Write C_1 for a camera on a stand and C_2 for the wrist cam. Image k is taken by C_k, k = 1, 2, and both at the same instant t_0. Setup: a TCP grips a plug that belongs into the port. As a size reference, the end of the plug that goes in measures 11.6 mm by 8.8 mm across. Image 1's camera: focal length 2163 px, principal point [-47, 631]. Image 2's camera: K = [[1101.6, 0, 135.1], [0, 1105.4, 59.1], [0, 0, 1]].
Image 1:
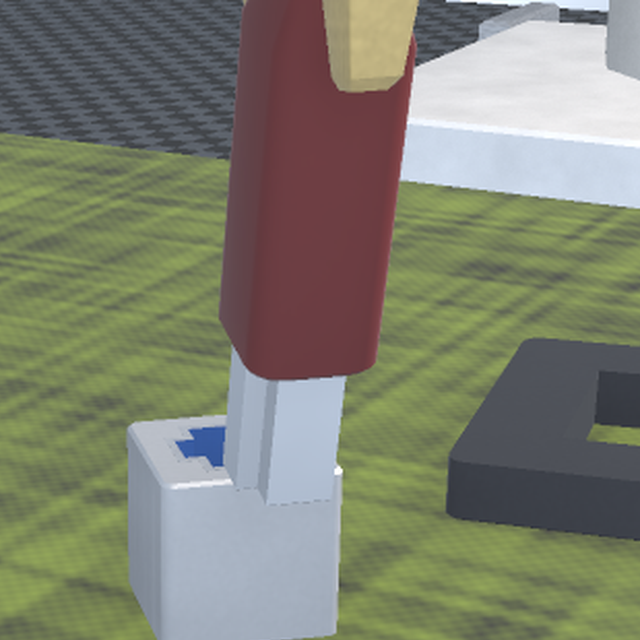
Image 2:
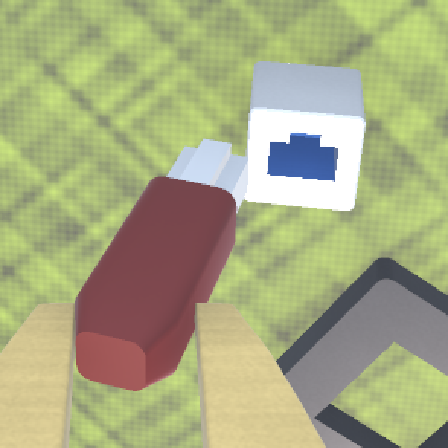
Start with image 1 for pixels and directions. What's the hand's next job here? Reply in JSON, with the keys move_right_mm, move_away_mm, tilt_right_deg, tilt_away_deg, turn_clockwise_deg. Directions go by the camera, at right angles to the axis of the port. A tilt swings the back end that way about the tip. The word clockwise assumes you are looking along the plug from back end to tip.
{"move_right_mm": -5.2, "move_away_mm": 13.9, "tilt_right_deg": -4, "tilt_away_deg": 11, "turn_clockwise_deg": 2}
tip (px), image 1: [282, 473]
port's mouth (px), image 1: [231, 445]
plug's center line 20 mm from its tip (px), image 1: [300, 295]
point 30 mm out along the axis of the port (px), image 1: [235, 166]
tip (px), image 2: [216, 167]
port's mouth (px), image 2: [302, 161]
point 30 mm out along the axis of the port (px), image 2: [301, 264]
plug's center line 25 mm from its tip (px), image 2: [172, 247]
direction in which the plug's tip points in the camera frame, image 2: [0.34, -0.42, 0.84]
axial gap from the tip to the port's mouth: 2.3 mm
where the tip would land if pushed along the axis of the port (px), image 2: [217, 160]
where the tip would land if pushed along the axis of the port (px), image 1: [281, 494]

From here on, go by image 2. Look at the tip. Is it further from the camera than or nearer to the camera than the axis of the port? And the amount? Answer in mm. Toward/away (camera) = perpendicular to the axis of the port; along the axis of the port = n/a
1.3 mm further

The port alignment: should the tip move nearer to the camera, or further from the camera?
nearer
